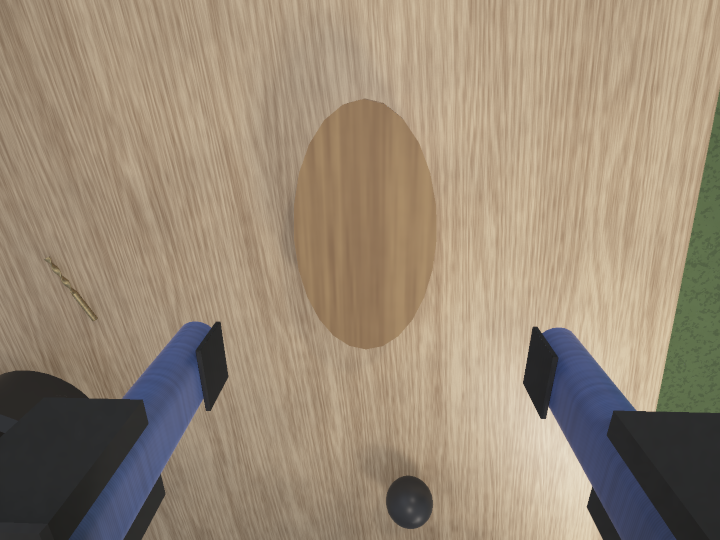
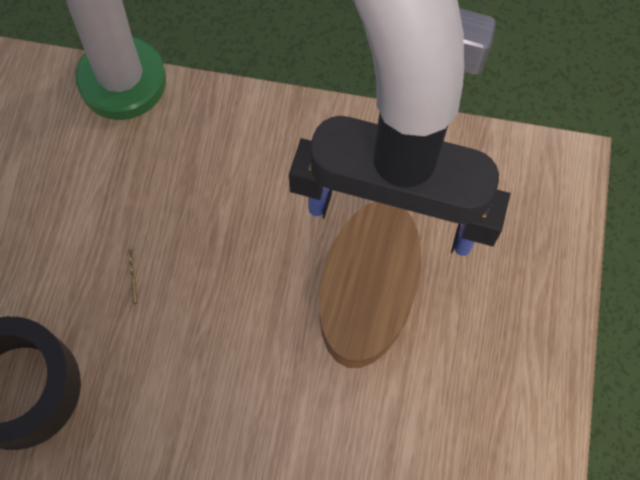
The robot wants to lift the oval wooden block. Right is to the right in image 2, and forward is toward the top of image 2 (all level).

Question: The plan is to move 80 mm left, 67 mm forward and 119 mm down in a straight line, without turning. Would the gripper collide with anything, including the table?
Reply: No.
